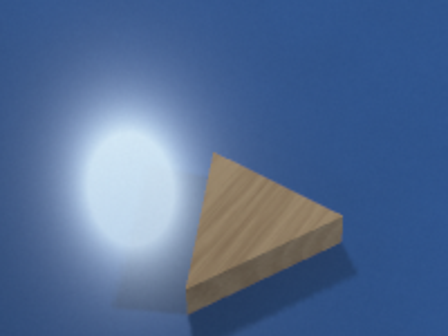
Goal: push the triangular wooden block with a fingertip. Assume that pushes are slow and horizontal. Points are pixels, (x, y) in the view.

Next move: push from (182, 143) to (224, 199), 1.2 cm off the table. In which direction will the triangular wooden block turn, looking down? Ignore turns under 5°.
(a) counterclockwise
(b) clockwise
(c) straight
b
